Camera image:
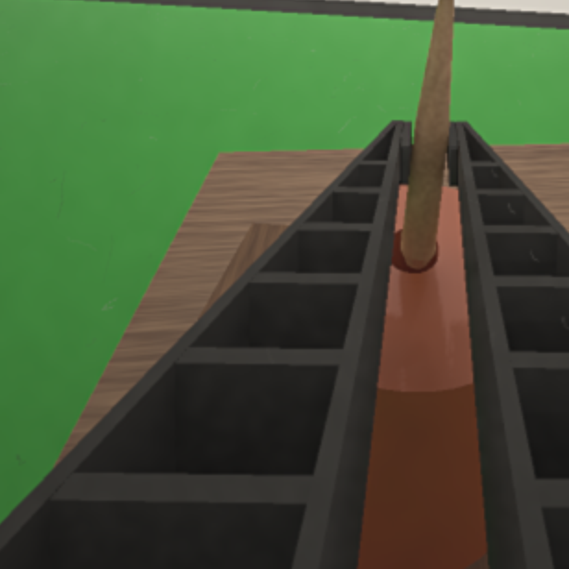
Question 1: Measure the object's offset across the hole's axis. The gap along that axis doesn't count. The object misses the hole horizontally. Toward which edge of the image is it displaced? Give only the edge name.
right

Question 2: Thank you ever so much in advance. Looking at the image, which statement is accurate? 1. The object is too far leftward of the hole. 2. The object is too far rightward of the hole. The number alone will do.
2

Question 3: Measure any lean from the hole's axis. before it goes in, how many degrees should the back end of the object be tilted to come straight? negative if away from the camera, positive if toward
+4°

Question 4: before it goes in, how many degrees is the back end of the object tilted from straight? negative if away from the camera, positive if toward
-4°

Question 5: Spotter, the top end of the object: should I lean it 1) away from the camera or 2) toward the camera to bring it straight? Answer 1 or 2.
2

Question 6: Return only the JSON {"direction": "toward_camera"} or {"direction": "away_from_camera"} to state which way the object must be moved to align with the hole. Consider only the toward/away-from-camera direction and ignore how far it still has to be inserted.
{"direction": "away_from_camera"}

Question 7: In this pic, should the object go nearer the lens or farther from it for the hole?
Farther

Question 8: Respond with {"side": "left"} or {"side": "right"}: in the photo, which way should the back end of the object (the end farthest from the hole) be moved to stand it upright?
{"side": "left"}
